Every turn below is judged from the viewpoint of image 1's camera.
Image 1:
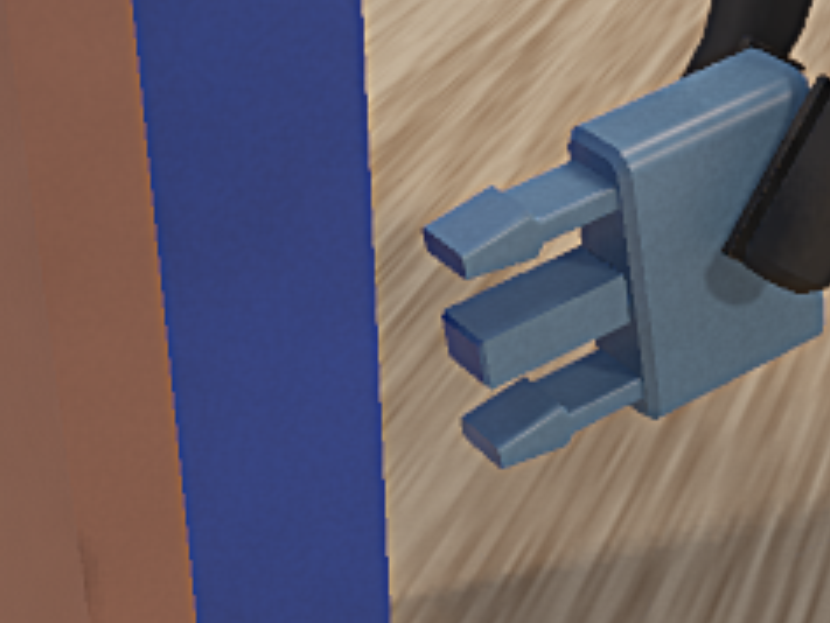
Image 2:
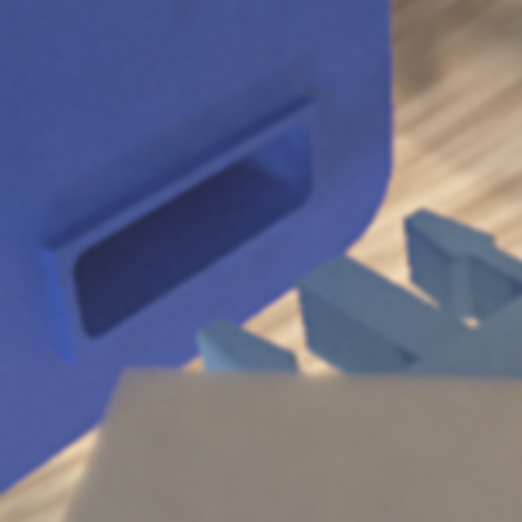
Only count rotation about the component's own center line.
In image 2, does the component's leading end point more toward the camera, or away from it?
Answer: away
